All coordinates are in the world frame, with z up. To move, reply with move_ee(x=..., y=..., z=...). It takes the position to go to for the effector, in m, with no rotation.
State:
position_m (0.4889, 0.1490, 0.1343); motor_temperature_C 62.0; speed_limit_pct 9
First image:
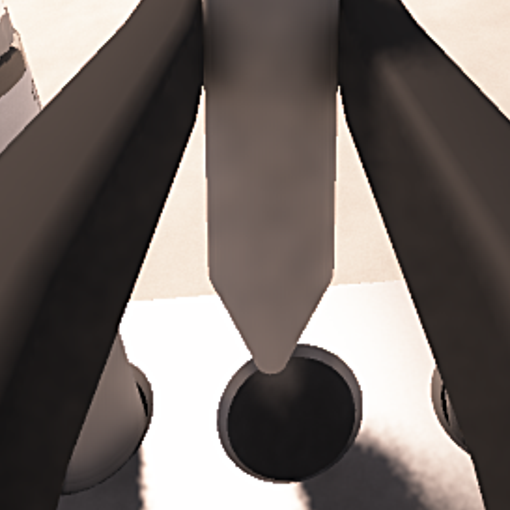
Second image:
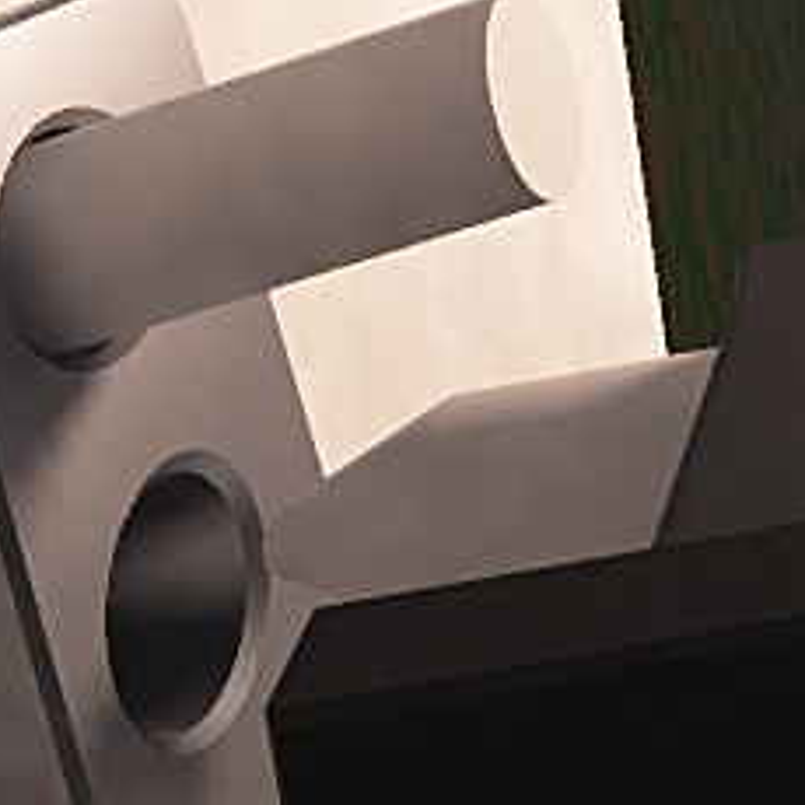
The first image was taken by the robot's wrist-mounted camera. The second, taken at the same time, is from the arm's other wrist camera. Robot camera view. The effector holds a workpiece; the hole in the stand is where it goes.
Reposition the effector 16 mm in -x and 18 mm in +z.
move_ee(x=0.4729, y=0.1490, z=0.1523)
